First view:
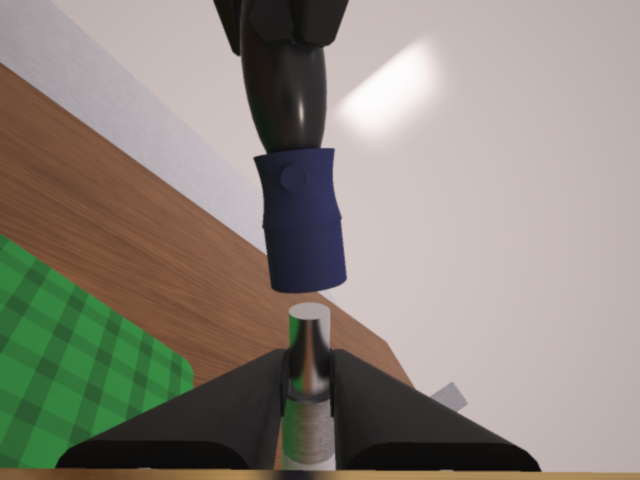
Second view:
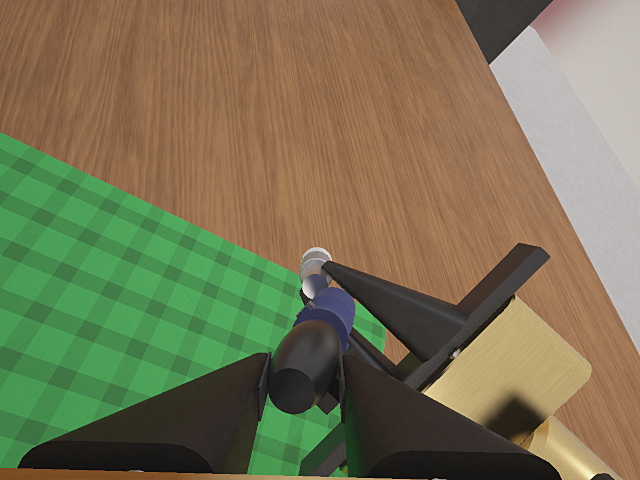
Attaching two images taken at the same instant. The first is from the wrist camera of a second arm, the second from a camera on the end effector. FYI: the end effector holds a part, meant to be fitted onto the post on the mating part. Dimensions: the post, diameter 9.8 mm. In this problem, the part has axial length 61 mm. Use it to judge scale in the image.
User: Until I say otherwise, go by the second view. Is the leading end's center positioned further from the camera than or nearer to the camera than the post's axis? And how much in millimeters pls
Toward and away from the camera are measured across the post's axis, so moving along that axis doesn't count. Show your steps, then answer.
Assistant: The second view: leading end at (333, 309), post at (315, 286)
The first view: leading end at (309, 283), post at (309, 310)
Let g be the gap along the axis, d the offset away from the second view's camera, and s the offset to the right in the second view
s ≈ 6.3 mm
In the second view it looks 7.5 mm out along the axis: 0.25 g + 0.97 d - 0.08 s = 7.5
In the first view it looks 5.7 mm out along the axis: 0.91 g - 0.27 d - 0.31 s = 5.7
Solving: g = 10.1 mm, d = 5.7 mm
Answer: 5.7 mm further
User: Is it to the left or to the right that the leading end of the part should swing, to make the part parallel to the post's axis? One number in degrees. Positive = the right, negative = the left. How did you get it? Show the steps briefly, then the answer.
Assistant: Leading end at (333, 309)
50 mm back along its center line: (302, 369)
If it were straight, that would be at (338, 372)
The difference has a component of 36.0 px to the left
At about 4.17 px/mm, that's 36.0 / 4.17 = 8.6 mm
Its tail end leans asin(8.6 / 50) = 10° that way, so its leading end points to the right
Answer: -10
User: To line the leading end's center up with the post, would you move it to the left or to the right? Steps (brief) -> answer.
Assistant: Leading end at (333, 309), post at (315, 286)
Gap along the axis ≈ 10.1 mm
Pushed straight on, it lands at (332, 301)
Its miss has a component of 16.9 px to the right
Scale that way ≈ 2.67 px/mm
Offset = 16.9 / 2.67 = 6.3 mm
Answer: Left
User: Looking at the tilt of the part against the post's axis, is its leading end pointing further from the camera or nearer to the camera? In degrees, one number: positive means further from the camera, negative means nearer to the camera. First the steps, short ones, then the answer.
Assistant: Leading end at (333, 309)
50 mm back along its center line: (302, 369)
If it were straight, that would be at (338, 372)
The difference has a component of 1.4 px nearer to the camera
At about 3.95 px/mm, that's 1.4 / 3.95 = 0.4 mm
Its tail end leans asin(0.4 / 50) = 0° that way
Answer: 0
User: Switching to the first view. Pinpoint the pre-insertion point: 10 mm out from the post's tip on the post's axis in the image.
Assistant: (309, 270)
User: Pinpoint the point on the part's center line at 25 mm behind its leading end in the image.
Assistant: (295, 164)
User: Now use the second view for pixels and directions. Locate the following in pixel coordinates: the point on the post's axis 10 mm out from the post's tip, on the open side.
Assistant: (314, 293)
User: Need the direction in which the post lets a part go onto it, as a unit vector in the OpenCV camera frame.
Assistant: [0.00, -0.14, 0.99]
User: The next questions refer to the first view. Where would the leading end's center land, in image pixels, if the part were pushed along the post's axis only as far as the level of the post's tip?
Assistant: (309, 326)
